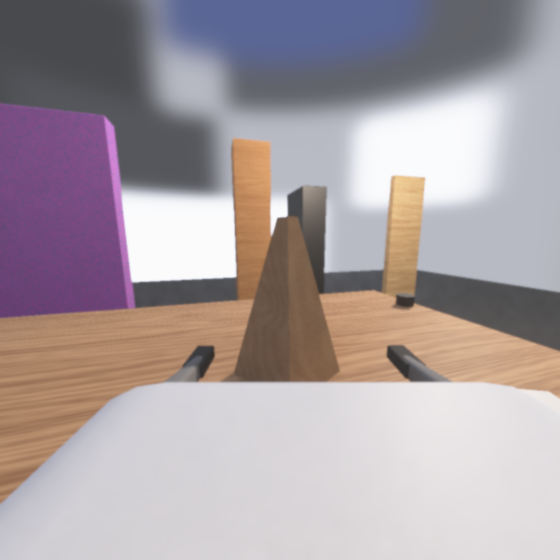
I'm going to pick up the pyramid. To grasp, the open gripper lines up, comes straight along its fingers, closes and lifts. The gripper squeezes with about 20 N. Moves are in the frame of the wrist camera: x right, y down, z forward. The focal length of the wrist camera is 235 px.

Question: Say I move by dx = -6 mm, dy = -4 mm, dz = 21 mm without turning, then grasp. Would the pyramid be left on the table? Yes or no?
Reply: Yes
